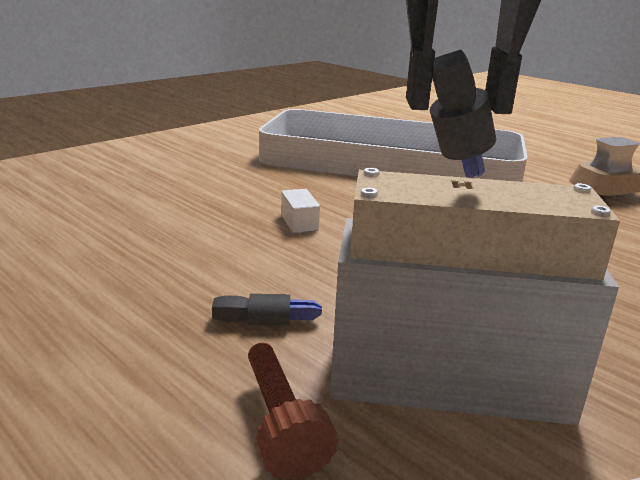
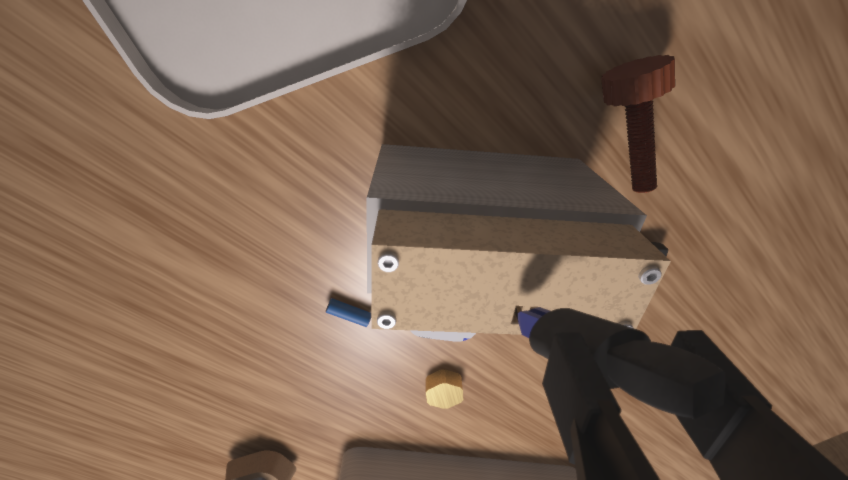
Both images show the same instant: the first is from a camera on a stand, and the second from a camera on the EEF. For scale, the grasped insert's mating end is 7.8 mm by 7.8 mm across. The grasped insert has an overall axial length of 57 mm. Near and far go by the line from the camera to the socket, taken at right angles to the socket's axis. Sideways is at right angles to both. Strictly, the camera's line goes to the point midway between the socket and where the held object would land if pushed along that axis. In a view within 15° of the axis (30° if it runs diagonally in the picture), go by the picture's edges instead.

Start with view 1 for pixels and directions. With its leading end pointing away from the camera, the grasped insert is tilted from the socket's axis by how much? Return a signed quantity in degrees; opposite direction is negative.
31

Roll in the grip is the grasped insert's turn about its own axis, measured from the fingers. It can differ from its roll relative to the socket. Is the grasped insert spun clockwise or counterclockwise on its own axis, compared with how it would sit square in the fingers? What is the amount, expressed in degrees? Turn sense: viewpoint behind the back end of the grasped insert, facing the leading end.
Counterclockwise, 5 degrees

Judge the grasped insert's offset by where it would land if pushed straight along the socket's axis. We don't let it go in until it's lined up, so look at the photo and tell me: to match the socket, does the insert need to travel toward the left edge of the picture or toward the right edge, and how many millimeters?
Toward the left edge, 4.5 mm

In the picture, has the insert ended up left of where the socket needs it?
No

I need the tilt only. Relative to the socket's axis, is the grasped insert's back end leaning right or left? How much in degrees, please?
Left, 15 degrees

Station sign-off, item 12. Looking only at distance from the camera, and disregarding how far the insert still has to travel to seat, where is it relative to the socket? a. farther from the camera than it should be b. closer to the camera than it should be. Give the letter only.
b

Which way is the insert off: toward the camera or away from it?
Toward the camera, 4.3 mm.

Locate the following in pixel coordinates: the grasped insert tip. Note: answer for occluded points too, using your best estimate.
[475, 174]

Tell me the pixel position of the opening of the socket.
[462, 184]

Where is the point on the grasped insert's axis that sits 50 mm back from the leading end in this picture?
[452, 77]

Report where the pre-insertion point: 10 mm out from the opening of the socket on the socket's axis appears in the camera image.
[465, 161]

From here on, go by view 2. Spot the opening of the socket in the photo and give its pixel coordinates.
[524, 315]

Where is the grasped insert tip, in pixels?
[522, 317]

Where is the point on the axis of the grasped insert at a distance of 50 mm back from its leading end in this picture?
[670, 378]

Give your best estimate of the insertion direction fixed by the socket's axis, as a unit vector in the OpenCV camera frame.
[-0.03, -0.52, 0.86]

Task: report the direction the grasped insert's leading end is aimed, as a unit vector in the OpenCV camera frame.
[-0.40, -0.07, 0.92]

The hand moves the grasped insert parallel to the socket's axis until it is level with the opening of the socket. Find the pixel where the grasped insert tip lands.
[517, 304]

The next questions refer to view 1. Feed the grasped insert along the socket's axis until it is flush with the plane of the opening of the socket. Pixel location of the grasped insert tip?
[472, 189]
